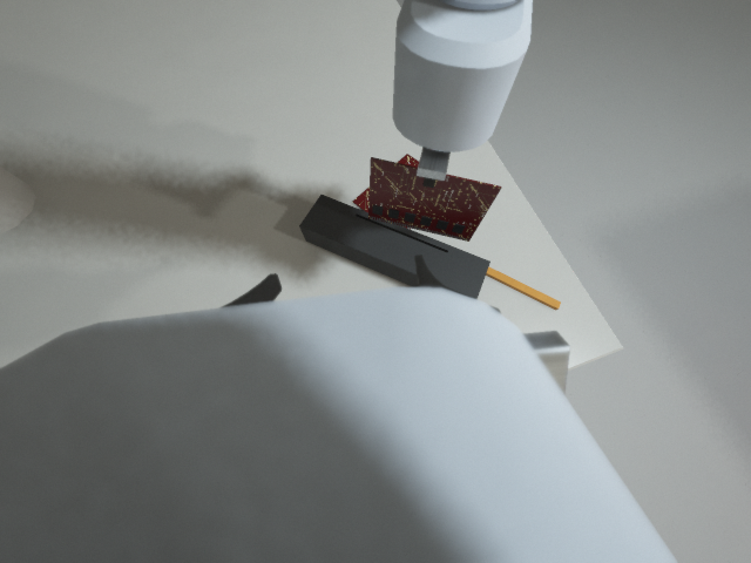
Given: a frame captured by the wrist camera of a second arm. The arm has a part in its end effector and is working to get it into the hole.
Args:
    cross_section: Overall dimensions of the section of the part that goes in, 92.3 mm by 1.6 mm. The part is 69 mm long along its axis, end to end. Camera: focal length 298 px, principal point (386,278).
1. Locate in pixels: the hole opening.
(400,232)
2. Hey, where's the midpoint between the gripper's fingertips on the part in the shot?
(429,183)
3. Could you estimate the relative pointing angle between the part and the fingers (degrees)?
4 degrees
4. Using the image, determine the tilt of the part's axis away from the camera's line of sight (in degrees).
36 degrees
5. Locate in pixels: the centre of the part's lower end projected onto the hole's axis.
(401,227)
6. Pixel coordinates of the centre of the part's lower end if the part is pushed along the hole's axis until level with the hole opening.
(417,234)
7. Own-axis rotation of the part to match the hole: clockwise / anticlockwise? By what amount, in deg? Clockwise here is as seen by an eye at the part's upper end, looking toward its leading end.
Clockwise, 12 degrees
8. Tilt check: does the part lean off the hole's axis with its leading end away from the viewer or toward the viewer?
Toward
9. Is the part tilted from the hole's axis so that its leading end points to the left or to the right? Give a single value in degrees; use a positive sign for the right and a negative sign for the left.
-3
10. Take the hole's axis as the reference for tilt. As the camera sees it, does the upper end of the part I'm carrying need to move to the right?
No
